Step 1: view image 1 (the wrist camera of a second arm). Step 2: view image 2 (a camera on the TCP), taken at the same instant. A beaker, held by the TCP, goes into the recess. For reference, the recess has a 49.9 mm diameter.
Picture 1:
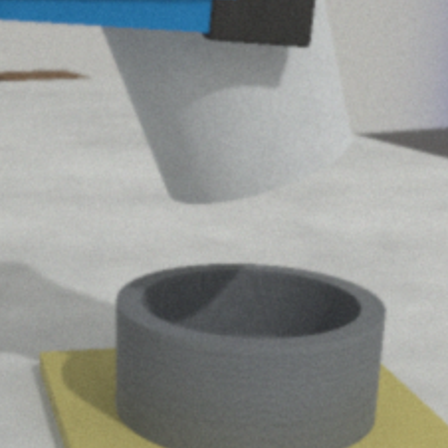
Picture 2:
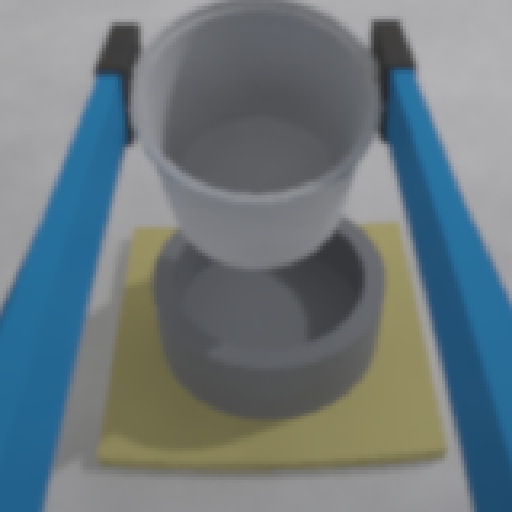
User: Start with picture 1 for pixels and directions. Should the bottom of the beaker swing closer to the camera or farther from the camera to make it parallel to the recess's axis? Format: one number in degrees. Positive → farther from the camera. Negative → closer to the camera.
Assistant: -6
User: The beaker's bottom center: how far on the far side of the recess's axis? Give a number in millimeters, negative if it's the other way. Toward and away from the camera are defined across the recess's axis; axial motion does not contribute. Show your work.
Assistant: Picture 1: bottom at (258, 163), recess at (250, 300)
Picture 2: bottom at (257, 188), recess at (268, 274)
Let g be the gap along the axis, d the offset away from picture 1's camera, and s the offset to the right in picture 1
s ≈ 0.1 mm
In picture 1 it looks 30.0 mm out along the axis: 0.95 g + 0.31 d = 30.0
In picture 2 it looks -2.5 mm across the axis (right is positive): -0.96 d + 0.28 s = -2.5
Solving: g = 30.7 mm, d = 2.6 mm
=> 2.6
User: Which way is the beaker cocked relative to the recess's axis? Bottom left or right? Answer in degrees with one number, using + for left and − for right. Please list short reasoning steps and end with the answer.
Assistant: Bottom at (258, 163)
20 mm back along its center line: (232, 75)
If it were straight, that would be at (263, 69)
The difference has a component of 30.9 px left
At about 4.72 px/mm, that's 30.9 / 4.72 = 6.5 mm
Its tail end leans asin(6.5 / 20) = 19° that way, so its bottom points right
=> -19
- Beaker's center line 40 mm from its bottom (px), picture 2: (256, 94)
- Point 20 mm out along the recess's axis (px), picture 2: (268, 221)
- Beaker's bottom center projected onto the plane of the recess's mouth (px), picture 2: (259, 271)
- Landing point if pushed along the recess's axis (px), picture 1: (251, 297)
